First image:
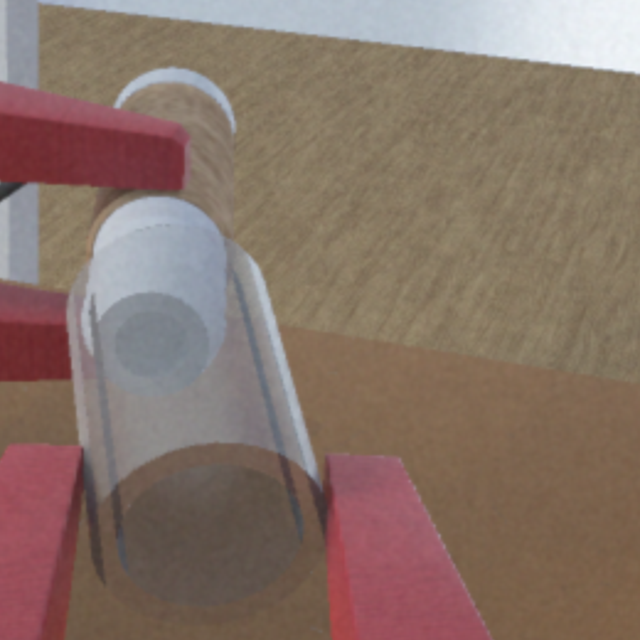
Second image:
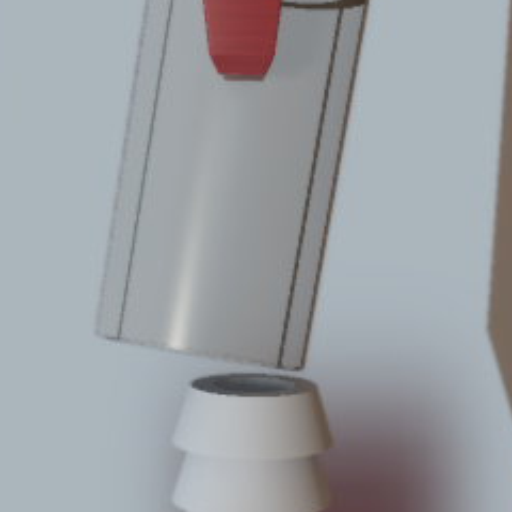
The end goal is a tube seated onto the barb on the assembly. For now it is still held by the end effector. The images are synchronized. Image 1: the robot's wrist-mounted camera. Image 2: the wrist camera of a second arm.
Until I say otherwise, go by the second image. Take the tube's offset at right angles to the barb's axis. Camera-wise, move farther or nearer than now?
Nearer
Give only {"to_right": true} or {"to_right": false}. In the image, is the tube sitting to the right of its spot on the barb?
{"to_right": false}
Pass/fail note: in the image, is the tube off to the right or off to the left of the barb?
Off to the left
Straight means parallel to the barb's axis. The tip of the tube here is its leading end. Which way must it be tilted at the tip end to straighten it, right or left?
right
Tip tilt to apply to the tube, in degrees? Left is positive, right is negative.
-9°
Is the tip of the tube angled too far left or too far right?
Too far left
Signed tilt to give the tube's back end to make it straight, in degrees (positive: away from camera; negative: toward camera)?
-8°
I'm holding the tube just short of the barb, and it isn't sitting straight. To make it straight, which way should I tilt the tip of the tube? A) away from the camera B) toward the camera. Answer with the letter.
A
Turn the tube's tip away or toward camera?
away
